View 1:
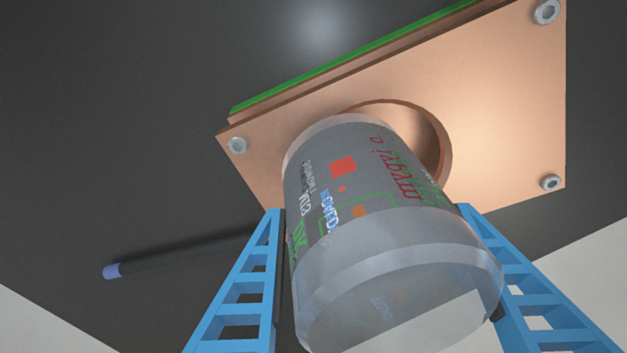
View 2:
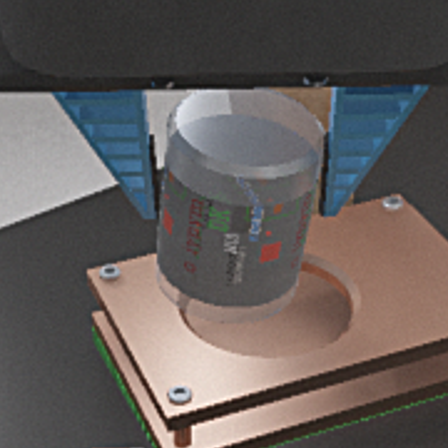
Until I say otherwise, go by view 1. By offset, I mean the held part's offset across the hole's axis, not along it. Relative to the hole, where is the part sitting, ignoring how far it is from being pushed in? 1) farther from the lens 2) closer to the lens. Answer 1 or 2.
2

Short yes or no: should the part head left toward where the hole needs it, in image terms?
No

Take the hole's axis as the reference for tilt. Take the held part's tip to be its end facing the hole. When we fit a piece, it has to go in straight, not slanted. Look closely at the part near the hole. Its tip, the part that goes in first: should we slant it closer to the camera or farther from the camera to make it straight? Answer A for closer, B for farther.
B

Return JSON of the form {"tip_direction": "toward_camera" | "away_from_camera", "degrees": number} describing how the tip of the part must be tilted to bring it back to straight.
{"tip_direction": "away_from_camera", "degrees": 6.8}

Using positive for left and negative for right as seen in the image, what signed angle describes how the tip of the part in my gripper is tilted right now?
5.3°
